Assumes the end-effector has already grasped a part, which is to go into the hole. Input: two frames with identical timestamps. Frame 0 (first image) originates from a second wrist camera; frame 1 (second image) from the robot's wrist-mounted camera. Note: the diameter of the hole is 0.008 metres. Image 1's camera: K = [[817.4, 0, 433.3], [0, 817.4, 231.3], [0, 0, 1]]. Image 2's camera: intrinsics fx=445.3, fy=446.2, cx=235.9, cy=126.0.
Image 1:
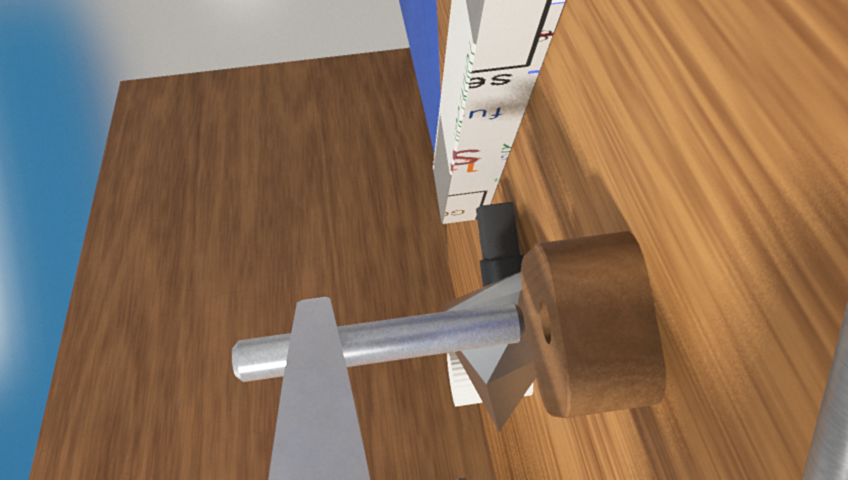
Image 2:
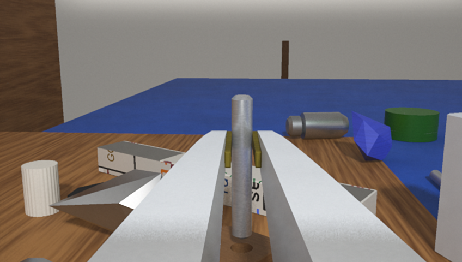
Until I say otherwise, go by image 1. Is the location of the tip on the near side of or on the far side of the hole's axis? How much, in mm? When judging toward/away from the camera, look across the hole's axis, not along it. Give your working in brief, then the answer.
Image 1: tip at [521, 321], hole at [545, 321]
Image 2: tip at [241, 236], hole at [241, 247]
Let g be the gap along the axis, d the offset away from image 1's camera, and s the offset downward in image 1
s ≈ -0.6 mm
In image 1 it looks 4.0 mm out along the axis: 0.98 g + 0.19 d = 4.0
In image 2 it looks 0.0 mm across the axis (right is positive): -0.74 d - 0.67 s = 0.0
Solving: g = 4.0 mm, d = 0.5 mm
Answer: 0.5 mm to the far side
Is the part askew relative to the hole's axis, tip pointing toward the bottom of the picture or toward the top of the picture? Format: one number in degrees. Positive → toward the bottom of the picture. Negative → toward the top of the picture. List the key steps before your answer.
Tip at [521, 321]
50 mm back along its center line: [235, 361]
If it were straight, that would be at [235, 361]
The difference has a component of 0.0 px toward the bottom of the picture
At about 5.88 px/mm, that's 0.0 / 5.88 = 0.0 mm
Its rear end leans asin(0.0 / 50) = 0° that way
Answer: 0
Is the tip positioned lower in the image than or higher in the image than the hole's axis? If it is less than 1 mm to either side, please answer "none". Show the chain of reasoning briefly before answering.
Tip at [521, 321], hole at [545, 321]
Gap along the axis ≈ 4.0 mm
Pushed straight in, it lands at [544, 318]
Its miss has a component of 3.6 px toward the top of the picture
Scale that way ≈ 5.73 px/mm
Offset = 3.6 / 5.73 = 0.6 mm
Answer: none
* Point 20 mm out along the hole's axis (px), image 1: [432, 337]
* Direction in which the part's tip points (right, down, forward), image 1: [0.99, -0.13, 0.07]
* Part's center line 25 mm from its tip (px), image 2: [241, 168]
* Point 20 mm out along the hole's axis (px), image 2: [241, 194]
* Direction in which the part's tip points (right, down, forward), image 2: [0.00, 0.98, 0.19]
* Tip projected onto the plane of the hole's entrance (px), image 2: [241, 246]
